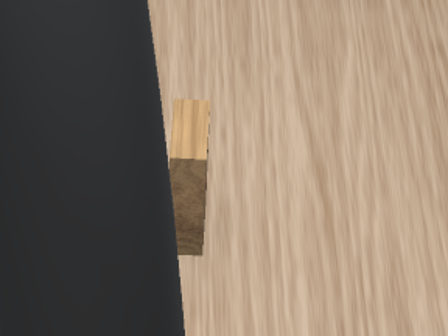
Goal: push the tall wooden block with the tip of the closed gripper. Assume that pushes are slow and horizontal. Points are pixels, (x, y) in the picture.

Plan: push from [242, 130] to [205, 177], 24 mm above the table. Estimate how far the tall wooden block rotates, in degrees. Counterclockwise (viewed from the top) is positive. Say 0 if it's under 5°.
0
